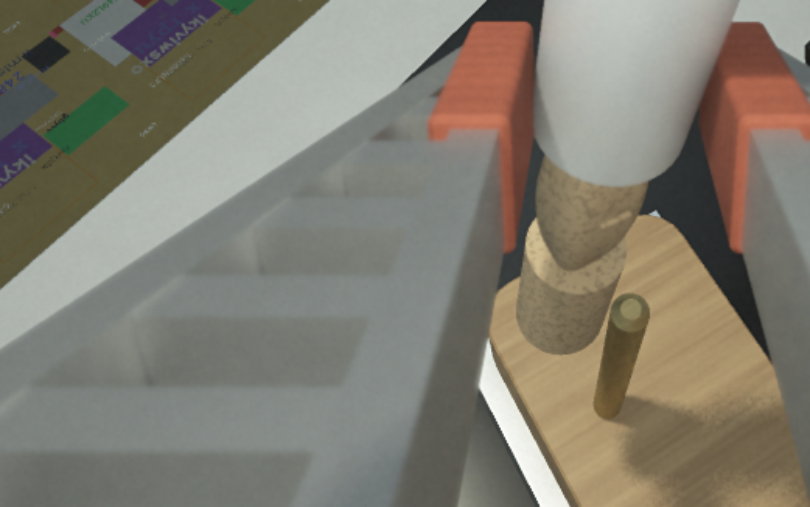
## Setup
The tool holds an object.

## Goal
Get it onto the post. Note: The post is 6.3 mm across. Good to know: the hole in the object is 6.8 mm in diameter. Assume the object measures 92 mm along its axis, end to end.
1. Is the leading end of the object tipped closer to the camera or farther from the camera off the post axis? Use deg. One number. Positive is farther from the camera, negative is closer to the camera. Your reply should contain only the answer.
-5

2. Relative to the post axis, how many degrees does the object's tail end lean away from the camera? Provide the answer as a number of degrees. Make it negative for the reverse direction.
5

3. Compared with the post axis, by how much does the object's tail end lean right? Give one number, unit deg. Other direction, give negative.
4

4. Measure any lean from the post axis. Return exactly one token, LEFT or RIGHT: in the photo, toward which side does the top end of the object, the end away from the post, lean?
RIGHT

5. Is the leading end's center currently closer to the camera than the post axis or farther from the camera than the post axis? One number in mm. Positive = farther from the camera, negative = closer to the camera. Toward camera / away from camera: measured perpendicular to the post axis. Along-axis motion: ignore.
-5.4

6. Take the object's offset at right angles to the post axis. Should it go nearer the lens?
No

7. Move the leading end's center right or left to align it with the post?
right

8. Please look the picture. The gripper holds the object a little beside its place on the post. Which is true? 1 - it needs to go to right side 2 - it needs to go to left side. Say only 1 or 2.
1
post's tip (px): (631, 309)
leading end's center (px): (559, 312)
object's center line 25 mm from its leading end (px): (581, 228)
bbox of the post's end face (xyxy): [620, 298, 641, 319]
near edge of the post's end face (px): (629, 319)
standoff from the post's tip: 10.0 mm
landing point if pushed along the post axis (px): (559, 333)
